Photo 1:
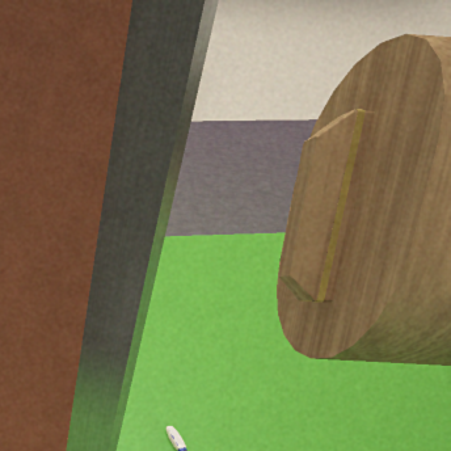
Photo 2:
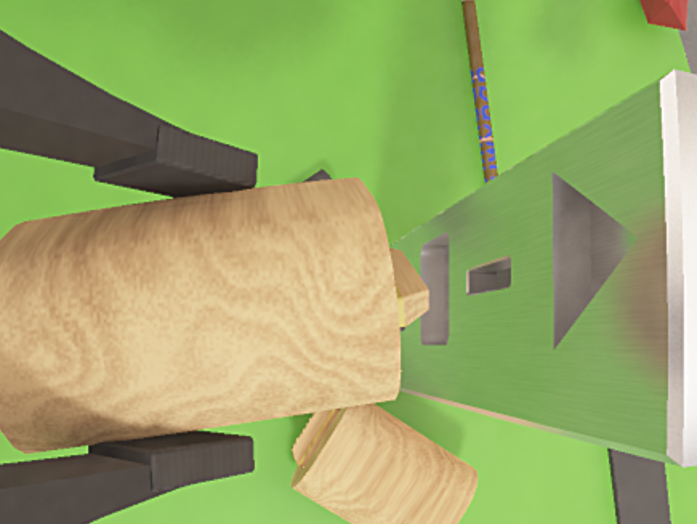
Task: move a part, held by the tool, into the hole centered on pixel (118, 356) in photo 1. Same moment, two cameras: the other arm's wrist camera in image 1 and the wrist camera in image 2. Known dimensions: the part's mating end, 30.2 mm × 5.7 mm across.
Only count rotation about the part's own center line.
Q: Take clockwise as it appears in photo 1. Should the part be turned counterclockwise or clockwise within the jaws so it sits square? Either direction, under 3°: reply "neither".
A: clockwise

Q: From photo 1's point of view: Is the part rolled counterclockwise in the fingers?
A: yes
